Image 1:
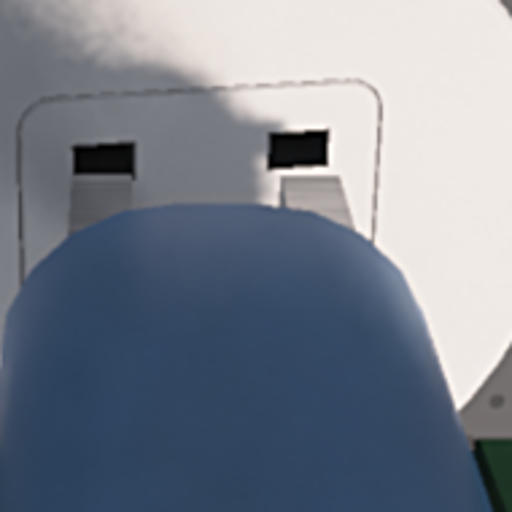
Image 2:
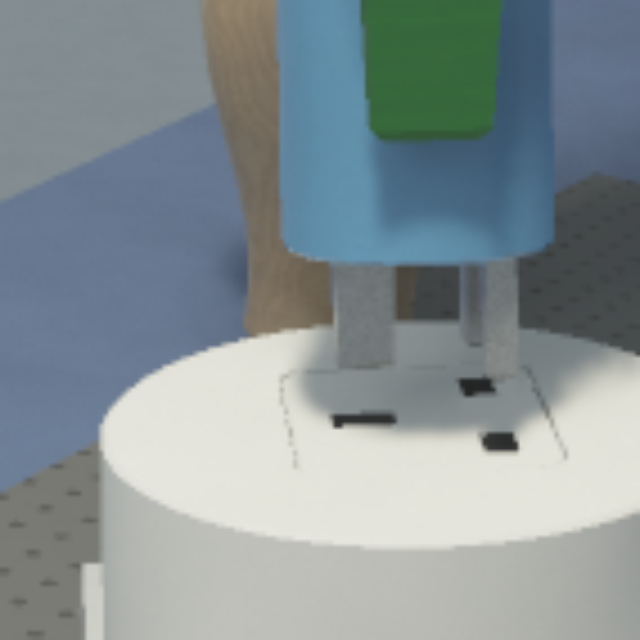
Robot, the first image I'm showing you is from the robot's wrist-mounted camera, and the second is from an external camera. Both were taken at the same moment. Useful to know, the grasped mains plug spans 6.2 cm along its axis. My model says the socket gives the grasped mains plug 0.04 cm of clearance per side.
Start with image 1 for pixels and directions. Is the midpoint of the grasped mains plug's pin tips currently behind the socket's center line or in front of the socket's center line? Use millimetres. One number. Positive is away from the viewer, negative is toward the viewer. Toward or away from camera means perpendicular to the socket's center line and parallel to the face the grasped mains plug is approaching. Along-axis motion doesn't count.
0
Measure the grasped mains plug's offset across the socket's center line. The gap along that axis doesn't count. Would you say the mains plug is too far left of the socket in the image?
Yes
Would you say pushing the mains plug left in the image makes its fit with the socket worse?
Yes
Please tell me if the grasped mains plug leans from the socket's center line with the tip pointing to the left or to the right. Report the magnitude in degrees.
Right, 7°
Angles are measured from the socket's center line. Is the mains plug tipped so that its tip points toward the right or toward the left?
Its tip points toward the right.
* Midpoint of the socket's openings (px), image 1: (200, 231)
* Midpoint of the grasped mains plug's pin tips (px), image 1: (203, 267)
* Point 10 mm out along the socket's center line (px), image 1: (218, 280)
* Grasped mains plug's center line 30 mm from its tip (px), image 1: (222, 459)
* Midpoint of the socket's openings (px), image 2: (418, 417)
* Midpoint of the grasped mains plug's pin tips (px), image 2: (419, 362)
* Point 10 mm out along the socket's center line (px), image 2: (419, 347)
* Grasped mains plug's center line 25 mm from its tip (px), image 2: (417, 180)
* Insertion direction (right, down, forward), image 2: [-0.03, 0.97, 0.22]
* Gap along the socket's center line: 8 mm
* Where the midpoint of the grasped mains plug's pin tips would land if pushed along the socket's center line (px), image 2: (418, 414)
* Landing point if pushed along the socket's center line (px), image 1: (190, 230)
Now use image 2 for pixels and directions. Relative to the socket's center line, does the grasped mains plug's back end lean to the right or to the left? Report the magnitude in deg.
Left, 1°
